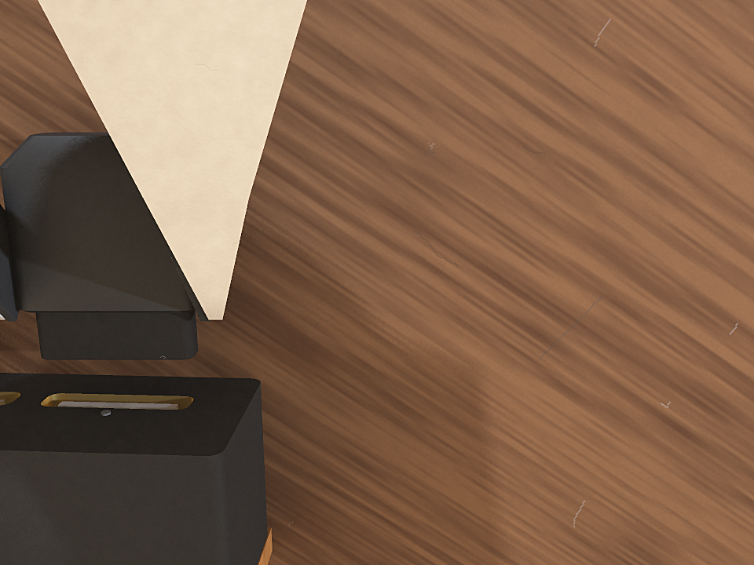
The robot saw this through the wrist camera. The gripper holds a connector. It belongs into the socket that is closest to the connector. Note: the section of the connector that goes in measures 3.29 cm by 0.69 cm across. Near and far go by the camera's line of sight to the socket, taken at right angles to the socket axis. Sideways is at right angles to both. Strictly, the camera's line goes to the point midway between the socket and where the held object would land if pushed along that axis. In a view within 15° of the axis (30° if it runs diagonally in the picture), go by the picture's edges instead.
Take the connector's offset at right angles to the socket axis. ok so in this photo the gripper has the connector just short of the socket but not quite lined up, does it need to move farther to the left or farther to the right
farther to the left
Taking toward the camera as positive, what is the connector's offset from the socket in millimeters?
1.6 mm
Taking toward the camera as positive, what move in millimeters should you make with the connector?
-1.6 mm
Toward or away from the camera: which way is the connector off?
Toward the camera
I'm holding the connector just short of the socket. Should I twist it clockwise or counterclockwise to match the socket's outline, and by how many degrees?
Clockwise, 3 degrees.
